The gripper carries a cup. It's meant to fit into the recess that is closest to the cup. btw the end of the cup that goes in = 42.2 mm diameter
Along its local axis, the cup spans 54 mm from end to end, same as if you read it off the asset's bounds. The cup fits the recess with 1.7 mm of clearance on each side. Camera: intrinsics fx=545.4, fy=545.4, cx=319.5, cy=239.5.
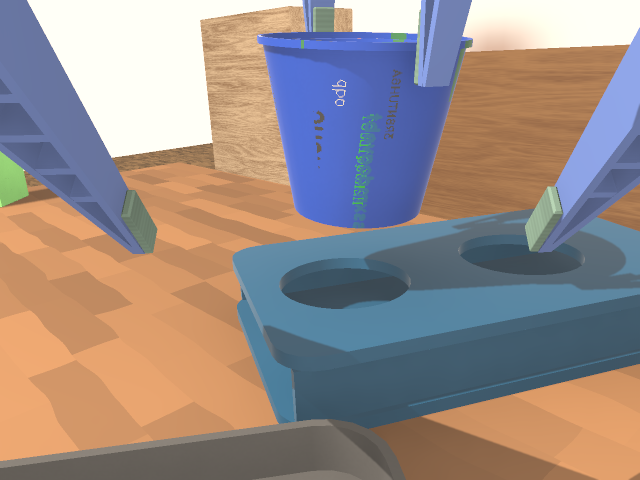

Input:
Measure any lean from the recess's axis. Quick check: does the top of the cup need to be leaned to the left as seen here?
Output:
Yes.

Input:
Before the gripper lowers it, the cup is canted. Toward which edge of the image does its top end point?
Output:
Right

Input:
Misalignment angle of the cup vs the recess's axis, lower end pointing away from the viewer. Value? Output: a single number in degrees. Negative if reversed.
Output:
+5

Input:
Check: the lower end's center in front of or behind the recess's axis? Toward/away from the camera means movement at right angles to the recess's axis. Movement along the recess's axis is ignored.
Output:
Behind

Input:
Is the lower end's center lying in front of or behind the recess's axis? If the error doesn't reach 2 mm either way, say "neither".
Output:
Behind

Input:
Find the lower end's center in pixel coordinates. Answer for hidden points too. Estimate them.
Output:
(356, 205)

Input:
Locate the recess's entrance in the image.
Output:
(344, 280)

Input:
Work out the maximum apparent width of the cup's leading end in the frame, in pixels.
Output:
125 px

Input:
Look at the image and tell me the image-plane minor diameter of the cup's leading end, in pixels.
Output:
42 px

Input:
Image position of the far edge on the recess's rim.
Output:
(344, 257)

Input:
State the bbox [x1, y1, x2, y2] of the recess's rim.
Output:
[279, 257, 410, 308]

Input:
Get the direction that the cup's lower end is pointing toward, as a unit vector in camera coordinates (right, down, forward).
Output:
[-0.01, 0.92, 0.39]

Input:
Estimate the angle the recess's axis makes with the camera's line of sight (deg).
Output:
67°

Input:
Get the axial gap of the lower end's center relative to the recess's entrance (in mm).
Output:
26 mm

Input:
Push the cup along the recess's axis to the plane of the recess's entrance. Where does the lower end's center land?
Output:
(358, 277)
